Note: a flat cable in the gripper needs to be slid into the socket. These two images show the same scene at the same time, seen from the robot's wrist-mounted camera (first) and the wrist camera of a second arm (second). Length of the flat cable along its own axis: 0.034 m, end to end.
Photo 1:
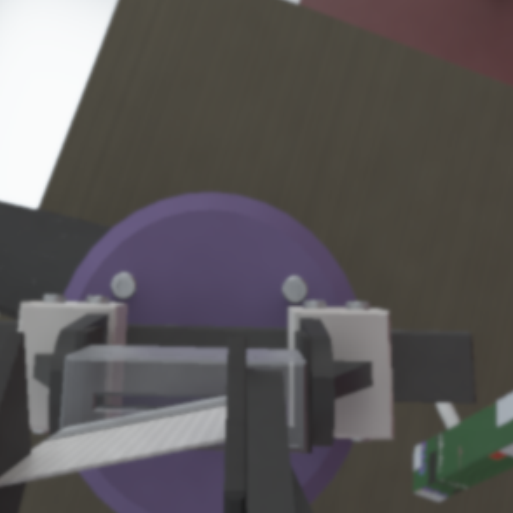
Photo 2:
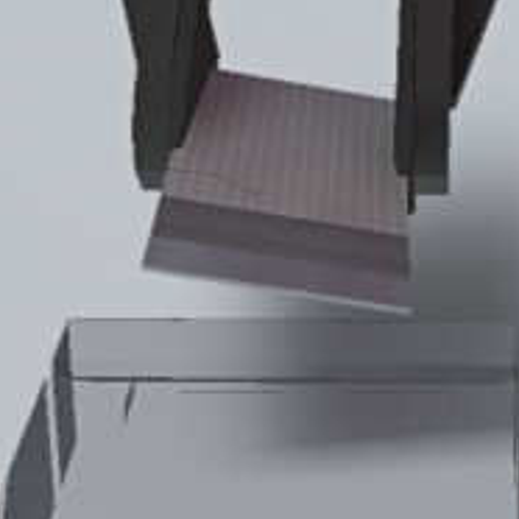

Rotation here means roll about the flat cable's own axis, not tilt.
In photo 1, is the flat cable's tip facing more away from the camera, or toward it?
away
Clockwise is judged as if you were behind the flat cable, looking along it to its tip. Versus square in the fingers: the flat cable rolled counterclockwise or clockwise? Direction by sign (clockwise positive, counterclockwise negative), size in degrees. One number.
-12
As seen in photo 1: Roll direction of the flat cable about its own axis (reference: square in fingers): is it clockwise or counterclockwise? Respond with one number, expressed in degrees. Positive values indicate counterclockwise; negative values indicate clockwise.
12
